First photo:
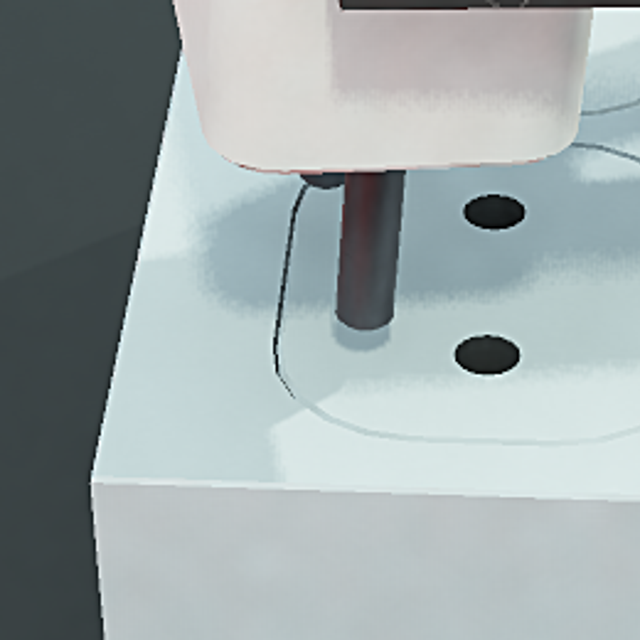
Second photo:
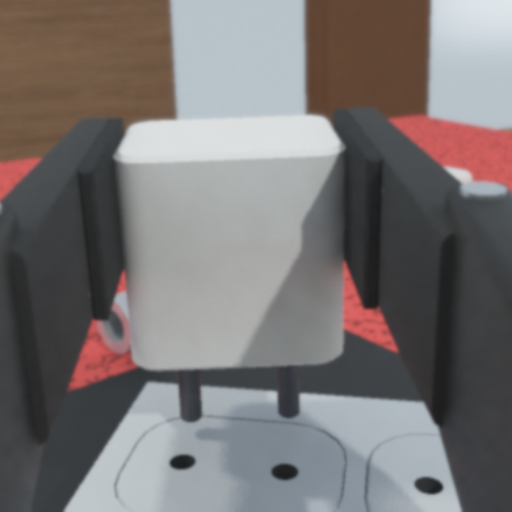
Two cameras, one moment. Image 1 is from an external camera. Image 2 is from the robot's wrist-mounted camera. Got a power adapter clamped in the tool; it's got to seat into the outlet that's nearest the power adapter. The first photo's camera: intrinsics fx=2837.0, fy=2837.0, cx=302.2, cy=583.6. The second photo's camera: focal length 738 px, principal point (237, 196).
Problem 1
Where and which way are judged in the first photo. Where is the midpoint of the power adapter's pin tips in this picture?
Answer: (343, 245)

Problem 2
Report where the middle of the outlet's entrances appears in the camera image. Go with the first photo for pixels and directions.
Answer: (490, 281)

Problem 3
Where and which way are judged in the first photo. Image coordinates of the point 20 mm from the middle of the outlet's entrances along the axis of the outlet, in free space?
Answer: (497, 56)

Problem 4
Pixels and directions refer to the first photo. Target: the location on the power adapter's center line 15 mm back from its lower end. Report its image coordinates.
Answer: (355, 75)

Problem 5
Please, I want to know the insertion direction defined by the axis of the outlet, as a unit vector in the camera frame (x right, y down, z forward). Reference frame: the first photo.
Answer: [0.02, 0.75, 0.66]

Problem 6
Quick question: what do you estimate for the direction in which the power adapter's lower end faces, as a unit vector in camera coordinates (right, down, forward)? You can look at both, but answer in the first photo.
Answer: [-0.05, 0.75, 0.66]

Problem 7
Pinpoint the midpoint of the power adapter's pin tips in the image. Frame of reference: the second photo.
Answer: (240, 415)

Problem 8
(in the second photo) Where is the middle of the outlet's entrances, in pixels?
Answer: (232, 466)

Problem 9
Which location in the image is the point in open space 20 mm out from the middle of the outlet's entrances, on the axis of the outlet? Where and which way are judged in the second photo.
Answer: (228, 366)

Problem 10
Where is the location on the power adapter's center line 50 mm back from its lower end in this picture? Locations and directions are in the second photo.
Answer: (230, 170)

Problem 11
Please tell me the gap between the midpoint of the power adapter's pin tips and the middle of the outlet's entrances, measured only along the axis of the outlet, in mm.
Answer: 3.6 mm

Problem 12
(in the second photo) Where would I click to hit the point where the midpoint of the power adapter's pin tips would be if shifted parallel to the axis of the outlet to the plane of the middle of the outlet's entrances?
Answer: (240, 431)

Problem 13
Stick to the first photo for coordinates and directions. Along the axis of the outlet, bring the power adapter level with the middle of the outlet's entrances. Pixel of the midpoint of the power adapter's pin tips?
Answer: (344, 283)

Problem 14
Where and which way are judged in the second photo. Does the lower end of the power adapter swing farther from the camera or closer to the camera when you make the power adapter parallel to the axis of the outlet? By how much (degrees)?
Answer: Closer, 4°

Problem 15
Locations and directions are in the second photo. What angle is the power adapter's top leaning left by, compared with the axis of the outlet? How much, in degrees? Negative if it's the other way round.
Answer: 0

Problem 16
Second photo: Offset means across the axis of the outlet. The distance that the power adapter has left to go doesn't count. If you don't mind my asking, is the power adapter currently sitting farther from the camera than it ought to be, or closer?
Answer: farther

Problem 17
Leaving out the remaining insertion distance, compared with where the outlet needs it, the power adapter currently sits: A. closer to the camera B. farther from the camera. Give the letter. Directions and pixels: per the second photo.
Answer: B

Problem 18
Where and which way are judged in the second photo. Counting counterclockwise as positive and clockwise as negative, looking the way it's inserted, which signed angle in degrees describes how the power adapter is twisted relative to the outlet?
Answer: 13°
